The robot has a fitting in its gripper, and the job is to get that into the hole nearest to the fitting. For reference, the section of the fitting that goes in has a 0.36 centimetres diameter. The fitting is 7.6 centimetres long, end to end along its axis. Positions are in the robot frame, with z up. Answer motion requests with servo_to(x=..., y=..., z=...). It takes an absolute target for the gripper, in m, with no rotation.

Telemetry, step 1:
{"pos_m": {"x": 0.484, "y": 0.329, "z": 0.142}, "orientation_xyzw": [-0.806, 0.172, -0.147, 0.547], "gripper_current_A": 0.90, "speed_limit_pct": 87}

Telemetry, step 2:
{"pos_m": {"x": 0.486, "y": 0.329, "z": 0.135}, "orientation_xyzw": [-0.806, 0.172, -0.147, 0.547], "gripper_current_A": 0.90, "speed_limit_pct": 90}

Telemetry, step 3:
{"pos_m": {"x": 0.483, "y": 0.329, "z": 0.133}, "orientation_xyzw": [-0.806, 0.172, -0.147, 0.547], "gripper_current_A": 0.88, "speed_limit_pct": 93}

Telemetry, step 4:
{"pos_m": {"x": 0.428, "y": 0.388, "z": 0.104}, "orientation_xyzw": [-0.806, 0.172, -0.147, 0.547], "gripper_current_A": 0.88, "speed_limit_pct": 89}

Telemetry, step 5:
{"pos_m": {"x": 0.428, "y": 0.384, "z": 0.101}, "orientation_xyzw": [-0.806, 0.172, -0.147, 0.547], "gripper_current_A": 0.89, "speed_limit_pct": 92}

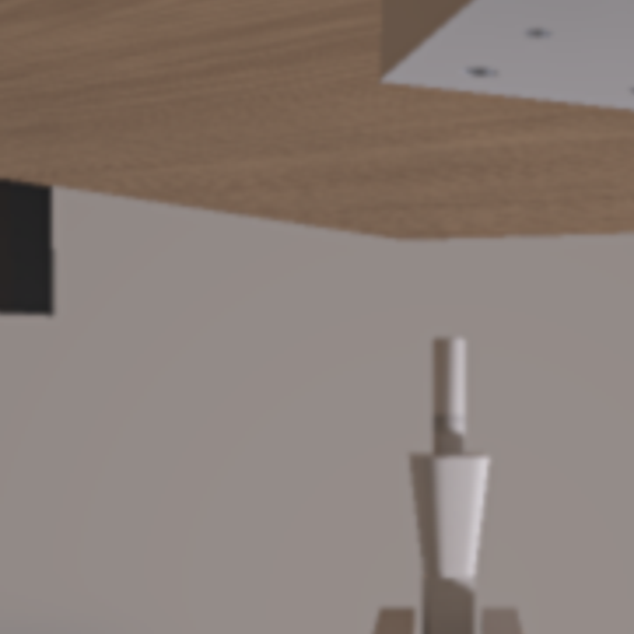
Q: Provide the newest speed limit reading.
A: 92%
